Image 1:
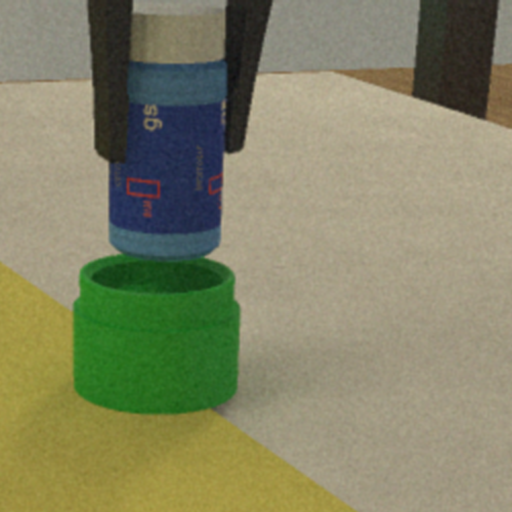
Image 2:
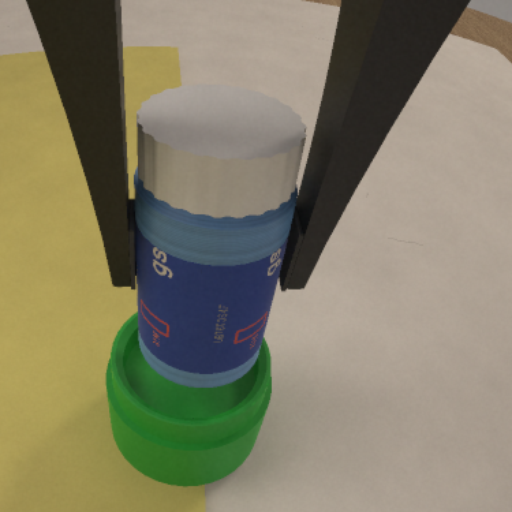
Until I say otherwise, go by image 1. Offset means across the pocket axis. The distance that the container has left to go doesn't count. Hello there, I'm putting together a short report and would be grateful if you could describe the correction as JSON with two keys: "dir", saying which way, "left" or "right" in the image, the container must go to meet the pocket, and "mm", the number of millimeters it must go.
{"dir": "left", "mm": 2}
